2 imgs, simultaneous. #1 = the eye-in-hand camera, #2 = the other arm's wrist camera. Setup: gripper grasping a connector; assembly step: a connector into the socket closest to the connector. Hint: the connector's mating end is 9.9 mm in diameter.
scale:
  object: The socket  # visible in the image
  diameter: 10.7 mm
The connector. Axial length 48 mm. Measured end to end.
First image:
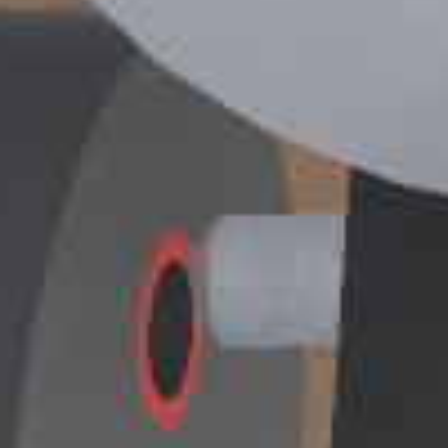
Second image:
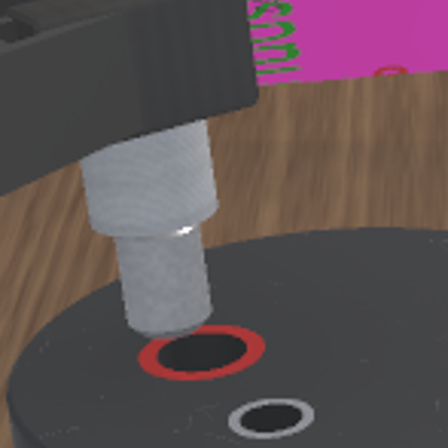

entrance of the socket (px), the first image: (171, 330)
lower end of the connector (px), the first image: (205, 282)
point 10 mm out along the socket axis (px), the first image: (304, 333)
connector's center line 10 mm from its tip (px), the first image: (339, 278)
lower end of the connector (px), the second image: (171, 328)
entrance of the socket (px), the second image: (201, 352)
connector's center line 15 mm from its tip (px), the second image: (152, 206)
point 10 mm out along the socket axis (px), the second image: (191, 272)
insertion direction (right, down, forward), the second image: [0.14, 0.93, 0.35]
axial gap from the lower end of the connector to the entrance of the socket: 2.6 mm
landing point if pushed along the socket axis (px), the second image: (174, 348)
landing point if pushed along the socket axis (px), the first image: (170, 281)
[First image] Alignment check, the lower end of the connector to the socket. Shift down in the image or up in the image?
down
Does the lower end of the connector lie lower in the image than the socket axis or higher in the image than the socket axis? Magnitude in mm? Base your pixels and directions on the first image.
3.6 mm higher
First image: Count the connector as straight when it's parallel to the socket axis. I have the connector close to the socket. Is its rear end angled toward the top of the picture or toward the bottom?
Top
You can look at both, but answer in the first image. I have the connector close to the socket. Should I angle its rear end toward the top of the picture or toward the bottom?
Bottom
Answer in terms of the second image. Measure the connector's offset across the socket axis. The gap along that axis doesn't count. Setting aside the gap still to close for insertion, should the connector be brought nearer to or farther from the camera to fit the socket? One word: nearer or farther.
nearer
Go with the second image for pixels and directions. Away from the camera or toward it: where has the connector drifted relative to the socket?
Away from it
